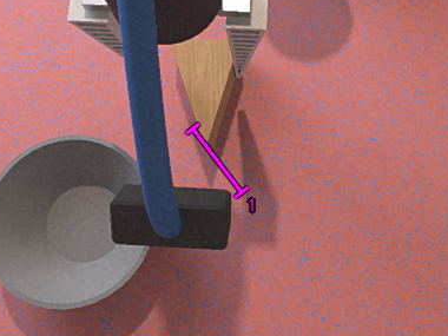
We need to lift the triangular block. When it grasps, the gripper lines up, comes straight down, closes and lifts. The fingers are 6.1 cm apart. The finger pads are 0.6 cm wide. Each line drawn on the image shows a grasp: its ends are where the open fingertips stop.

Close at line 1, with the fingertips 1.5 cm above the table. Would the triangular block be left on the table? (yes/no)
yes
